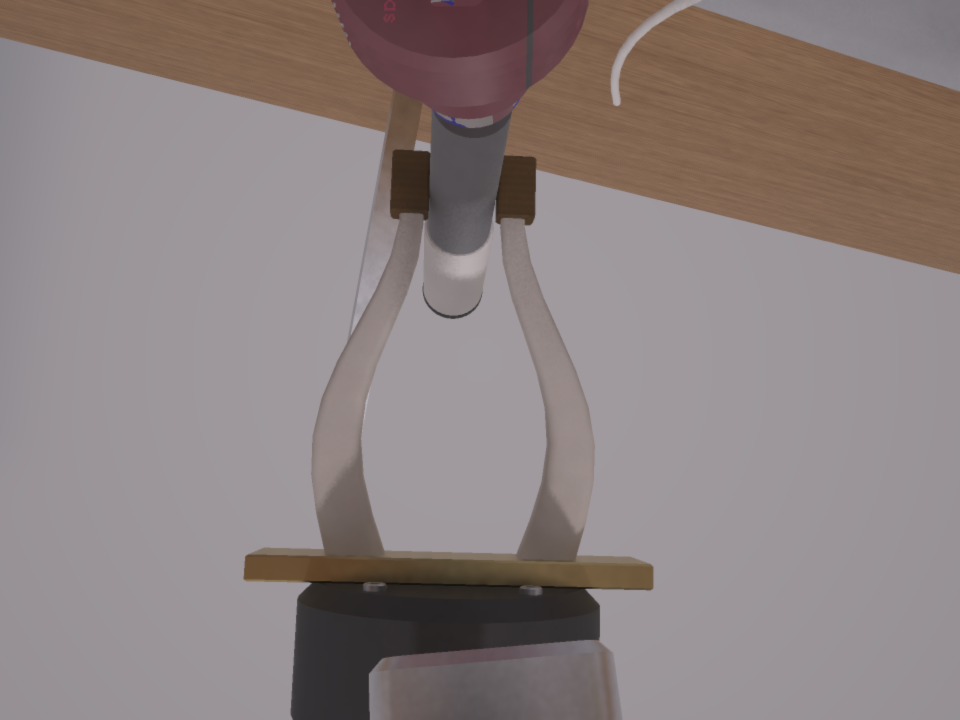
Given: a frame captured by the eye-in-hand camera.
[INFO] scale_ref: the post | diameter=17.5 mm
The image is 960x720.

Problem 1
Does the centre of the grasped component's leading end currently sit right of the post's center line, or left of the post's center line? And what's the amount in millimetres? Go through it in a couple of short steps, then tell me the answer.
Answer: Leading end at [473, 78], post at [472, 102]
Gap along the axis ≈ 8.5 mm
Pushed straight on, it lands at [470, 102]
Its miss has a component of 2.0 px left
Scale that way ≈ 4.64 px/mm
Offset = 2.0 / 4.64 = 0.4 mm
=> Left, 0.4 mm
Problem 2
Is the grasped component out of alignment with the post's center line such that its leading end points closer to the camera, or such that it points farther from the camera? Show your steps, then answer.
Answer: If it were straight, the grasped component would be seen about 36° from end-on
It's seen about 26° from end-on
Its rear end leans 36 - 26 = 10° closer to the camera, so its leading end points farther from the camera
=> Farther
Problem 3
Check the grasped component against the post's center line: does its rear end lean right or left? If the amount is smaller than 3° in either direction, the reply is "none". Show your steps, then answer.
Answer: Leading end at [473, 78]
20 mm back along its center line: [467, 27]
If it were straight, that would be at [480, 10]
The difference has a component of 11.0 px left
At about 5.47 px/mm, that's 11.0 / 5.47 = 2.0 mm
Its rear end leans asin(2.0 / 20) = 6° that way, so its leading end points right
=> Left
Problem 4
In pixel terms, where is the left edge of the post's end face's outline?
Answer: [432, 97]
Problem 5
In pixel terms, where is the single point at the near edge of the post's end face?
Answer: [468, 137]
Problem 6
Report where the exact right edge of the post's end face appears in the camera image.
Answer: [512, 107]
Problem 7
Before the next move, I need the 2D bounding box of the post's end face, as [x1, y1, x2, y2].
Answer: [432, 68, 512, 138]
